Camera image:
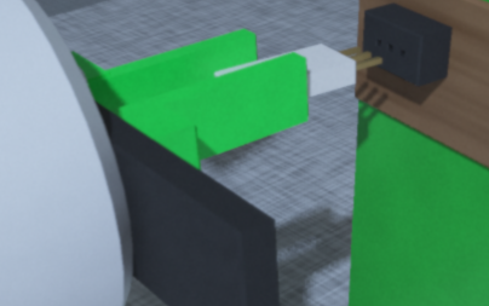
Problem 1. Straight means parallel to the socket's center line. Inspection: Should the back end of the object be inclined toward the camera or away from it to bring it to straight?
The back end should be inclined 4° toward the camera.
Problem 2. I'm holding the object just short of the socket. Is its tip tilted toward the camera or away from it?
Toward the camera.
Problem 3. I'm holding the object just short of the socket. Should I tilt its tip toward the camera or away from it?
Away from the camera.
